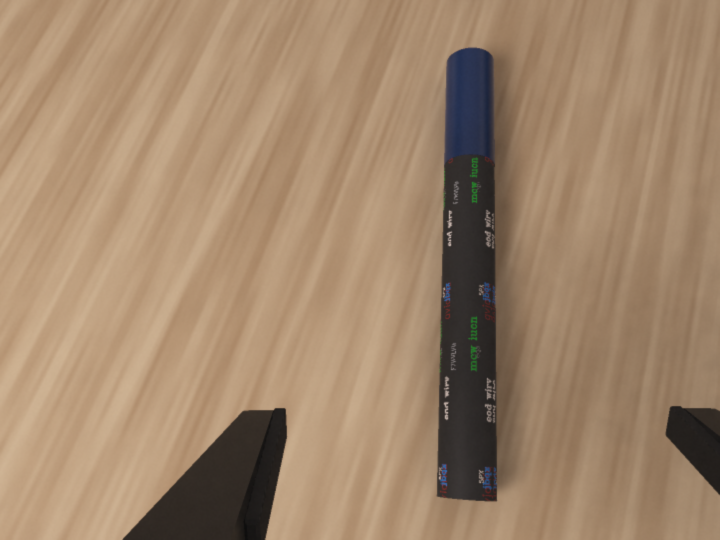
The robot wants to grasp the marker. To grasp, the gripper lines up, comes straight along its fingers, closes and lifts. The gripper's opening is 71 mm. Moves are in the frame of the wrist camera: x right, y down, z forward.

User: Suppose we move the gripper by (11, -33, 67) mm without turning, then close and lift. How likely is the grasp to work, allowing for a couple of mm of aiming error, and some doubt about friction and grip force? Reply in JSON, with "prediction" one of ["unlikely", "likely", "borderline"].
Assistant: {"prediction": "borderline"}
